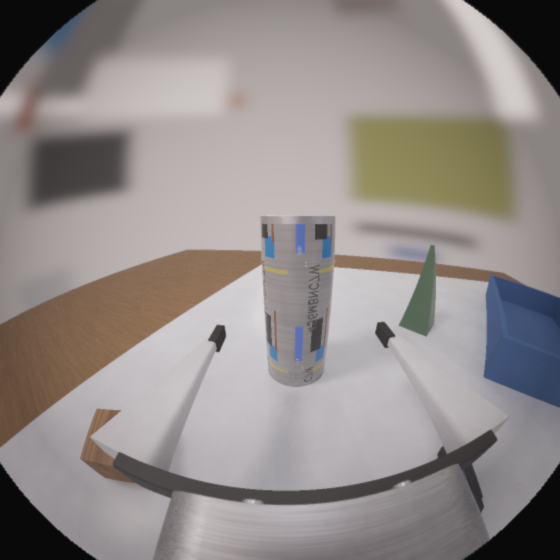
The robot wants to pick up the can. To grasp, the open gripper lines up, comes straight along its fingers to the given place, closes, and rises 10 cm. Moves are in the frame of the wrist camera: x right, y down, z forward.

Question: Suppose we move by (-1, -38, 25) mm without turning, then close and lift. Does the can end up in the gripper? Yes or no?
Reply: Yes

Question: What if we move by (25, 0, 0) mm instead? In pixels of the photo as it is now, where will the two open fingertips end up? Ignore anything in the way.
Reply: (266, 331) and (406, 324)

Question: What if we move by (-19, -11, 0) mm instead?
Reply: (197, 313) and (349, 312)

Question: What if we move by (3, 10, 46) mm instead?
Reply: (243, 329) and (354, 327)

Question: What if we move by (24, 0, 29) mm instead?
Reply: (266, 322) and (386, 318)

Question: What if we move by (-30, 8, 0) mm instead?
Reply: (183, 339) and (330, 342)

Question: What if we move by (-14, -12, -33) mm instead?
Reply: (180, 320) and (380, 319)

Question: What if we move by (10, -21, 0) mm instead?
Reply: (241, 298) and (390, 295)
